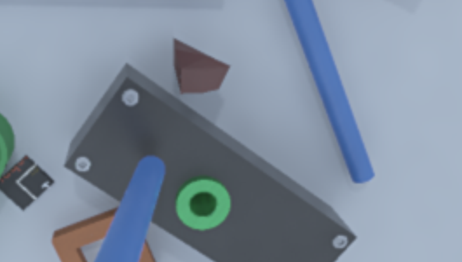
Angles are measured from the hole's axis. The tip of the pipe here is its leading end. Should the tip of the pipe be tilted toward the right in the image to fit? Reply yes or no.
no
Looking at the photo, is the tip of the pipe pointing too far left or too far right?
It's pointing too far right.
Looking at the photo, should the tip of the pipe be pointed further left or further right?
It should be pointed further left.
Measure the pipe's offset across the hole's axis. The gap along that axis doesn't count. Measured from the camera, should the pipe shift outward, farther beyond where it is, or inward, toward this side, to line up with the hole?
Outward
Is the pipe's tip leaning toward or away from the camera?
It's leaning away from the camera.
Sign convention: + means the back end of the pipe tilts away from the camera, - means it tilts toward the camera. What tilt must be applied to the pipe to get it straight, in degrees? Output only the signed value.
+4
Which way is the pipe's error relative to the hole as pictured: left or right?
Left
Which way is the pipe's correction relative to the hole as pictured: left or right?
Right
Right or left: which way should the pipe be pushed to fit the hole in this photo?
It should be pushed to the right.
